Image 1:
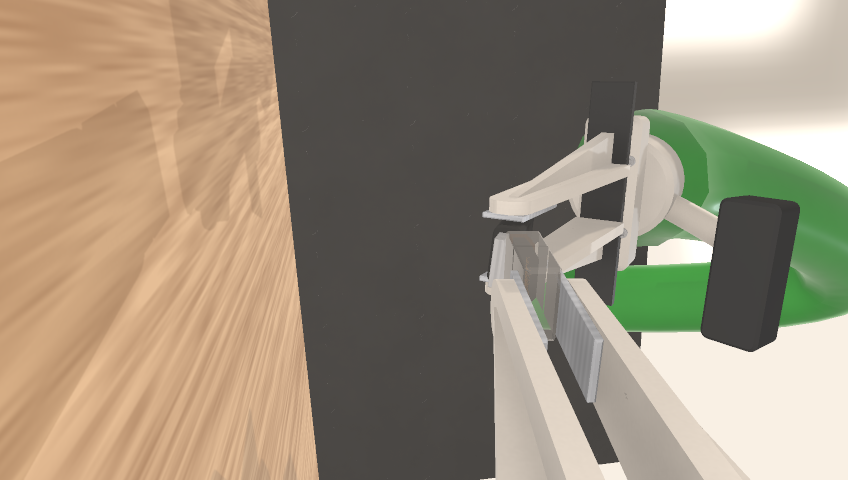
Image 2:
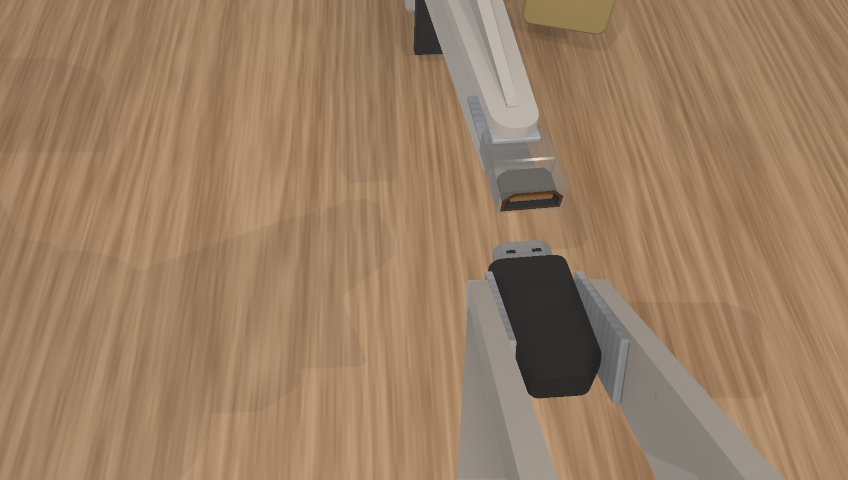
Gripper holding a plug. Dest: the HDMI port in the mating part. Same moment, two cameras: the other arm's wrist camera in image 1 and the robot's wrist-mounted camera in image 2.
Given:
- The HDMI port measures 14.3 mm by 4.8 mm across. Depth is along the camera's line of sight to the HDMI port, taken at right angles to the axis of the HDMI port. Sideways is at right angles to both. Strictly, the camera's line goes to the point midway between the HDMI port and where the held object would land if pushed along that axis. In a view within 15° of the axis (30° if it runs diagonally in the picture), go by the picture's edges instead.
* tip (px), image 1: [498, 264]
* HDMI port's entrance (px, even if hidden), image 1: [520, 263]
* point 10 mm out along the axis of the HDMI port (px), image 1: [514, 249]
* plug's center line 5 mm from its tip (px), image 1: [501, 260]
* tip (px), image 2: [520, 248]
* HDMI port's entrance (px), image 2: [532, 200]
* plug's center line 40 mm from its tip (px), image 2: [554, 368]
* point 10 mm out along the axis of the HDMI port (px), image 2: [542, 231]
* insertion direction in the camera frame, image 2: [-0.14, -0.79, 0.60]
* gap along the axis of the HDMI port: 12.0 mm
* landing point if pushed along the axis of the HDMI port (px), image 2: [509, 211]
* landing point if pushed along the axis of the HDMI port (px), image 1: [505, 283]

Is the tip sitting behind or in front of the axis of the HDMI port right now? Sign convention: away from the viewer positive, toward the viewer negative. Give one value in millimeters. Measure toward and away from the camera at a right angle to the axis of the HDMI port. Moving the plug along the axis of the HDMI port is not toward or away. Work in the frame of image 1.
+3.5

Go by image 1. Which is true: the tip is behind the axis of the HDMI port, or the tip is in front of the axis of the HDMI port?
behind

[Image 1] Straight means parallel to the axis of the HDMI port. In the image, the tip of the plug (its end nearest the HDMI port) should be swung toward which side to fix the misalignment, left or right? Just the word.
right

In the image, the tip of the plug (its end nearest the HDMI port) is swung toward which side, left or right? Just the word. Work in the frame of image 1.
left

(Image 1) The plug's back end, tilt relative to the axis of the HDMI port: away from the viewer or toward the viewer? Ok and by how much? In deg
away, 14.0°

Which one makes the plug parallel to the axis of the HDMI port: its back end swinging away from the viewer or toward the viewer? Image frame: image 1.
toward

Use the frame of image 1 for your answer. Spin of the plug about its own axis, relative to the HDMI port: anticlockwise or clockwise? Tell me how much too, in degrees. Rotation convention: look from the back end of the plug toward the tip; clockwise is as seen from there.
anticlockwise, 4.8°
